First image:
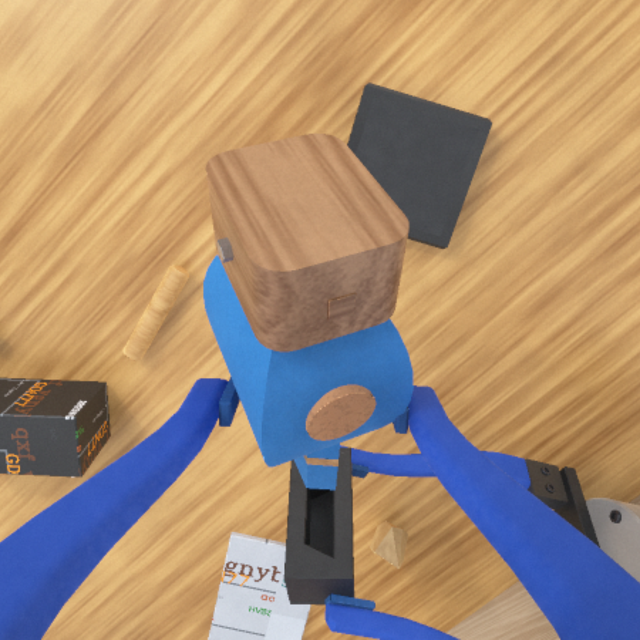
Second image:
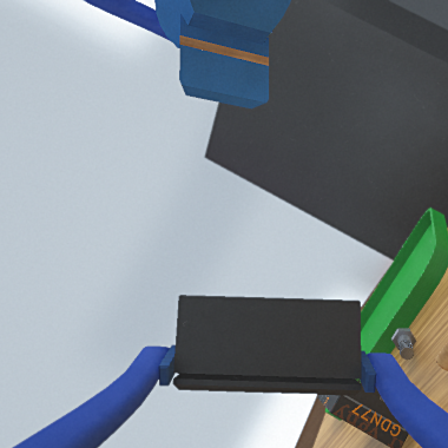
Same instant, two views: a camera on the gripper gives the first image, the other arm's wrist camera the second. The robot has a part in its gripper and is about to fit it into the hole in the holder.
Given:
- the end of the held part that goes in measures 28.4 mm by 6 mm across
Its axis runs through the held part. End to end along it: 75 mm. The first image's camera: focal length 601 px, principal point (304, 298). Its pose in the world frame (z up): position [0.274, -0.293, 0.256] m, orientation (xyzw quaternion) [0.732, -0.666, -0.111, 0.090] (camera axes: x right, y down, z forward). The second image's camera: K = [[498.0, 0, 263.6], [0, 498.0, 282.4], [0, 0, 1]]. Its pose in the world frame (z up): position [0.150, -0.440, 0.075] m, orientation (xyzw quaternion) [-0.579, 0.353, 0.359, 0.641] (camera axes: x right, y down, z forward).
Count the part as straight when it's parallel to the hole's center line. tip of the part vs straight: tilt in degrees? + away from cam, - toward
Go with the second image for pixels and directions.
+4°
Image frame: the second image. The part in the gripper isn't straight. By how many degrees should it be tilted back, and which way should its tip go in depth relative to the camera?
4°, tip toward the camera
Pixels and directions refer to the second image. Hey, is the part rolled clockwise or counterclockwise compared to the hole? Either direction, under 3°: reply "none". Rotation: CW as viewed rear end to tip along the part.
counterclockwise
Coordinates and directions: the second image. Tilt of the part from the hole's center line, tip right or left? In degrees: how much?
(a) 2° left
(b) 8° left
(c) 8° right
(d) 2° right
d
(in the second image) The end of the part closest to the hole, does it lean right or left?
It leans right.
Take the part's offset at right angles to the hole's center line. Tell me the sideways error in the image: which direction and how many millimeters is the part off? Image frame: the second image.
Left, 16.1 mm
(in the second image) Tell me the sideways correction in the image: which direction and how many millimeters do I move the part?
Right, 16.1 mm
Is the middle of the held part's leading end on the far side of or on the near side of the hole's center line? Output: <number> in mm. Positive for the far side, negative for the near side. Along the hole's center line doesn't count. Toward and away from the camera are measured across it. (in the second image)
2.1
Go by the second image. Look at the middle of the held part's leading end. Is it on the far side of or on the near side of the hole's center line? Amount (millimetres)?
far side, 2.1 mm
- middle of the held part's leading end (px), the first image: (300, 445)
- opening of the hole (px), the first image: (320, 506)
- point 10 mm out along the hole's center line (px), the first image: (318, 492)
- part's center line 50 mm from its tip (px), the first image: (301, 306)
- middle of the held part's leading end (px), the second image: (222, 98)
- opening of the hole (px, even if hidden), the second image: (269, 303)
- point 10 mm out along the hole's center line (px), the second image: (270, 268)
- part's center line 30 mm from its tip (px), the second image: (223, 7)
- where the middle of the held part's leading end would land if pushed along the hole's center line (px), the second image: (211, 302)
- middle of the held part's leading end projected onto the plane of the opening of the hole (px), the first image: (315, 554)
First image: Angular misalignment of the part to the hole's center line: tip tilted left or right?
left
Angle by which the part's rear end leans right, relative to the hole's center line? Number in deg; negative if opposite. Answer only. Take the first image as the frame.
4
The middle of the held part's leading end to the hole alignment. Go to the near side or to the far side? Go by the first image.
far side
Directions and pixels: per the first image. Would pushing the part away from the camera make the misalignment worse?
No
